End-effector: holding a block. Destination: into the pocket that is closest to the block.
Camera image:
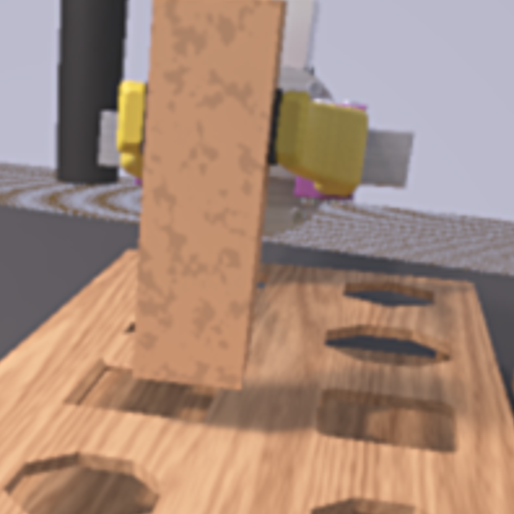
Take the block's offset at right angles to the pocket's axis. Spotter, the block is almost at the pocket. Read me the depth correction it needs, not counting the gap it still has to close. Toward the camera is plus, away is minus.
-12.6 mm
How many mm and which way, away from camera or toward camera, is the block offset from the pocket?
12.6 mm toward the camera.
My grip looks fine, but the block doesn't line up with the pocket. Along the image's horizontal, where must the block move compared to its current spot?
To the left of it.
